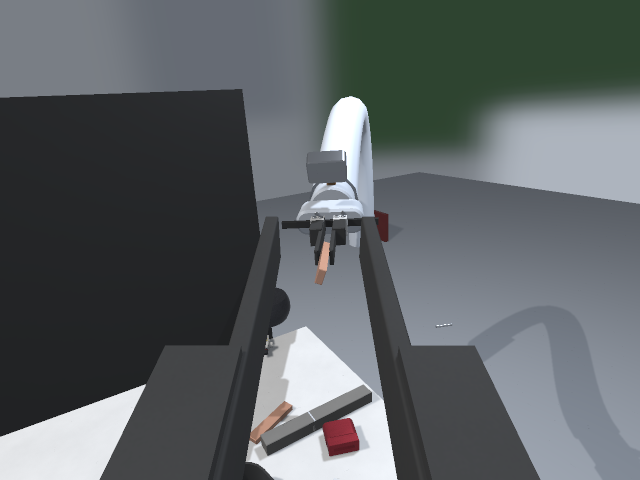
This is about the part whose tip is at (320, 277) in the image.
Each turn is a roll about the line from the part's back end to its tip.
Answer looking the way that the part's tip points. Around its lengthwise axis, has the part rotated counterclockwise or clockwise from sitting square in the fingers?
Counterclockwise

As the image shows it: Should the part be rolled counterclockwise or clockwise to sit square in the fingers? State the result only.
Counterclockwise
